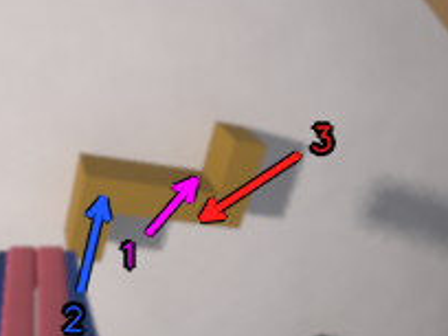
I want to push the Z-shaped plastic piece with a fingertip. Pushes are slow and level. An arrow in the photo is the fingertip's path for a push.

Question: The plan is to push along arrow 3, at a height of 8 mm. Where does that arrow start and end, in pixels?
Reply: From (297, 155) to (203, 218)

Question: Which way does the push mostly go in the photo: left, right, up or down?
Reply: left

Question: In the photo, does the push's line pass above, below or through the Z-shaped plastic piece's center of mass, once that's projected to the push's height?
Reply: Below it

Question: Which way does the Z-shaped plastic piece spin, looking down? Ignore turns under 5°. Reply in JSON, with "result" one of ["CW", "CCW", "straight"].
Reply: {"result": "CW"}
